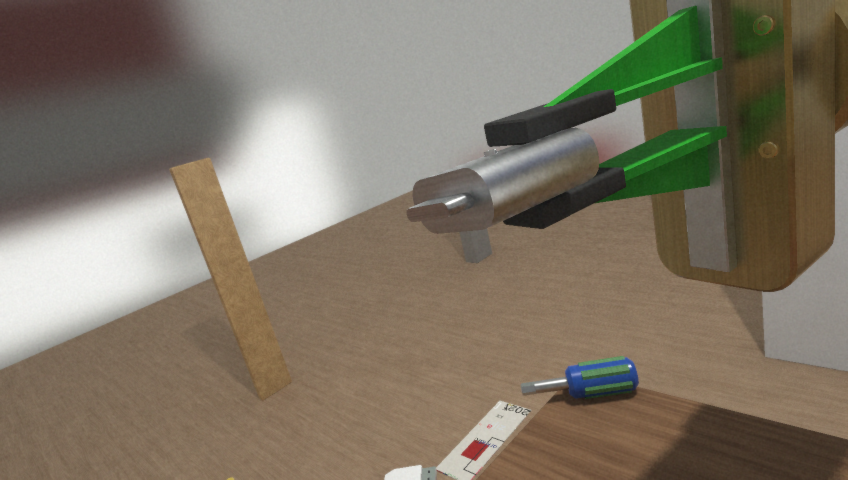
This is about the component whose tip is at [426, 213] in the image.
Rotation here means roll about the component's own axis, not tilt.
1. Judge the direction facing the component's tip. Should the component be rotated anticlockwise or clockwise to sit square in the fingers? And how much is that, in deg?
clockwise, 9°
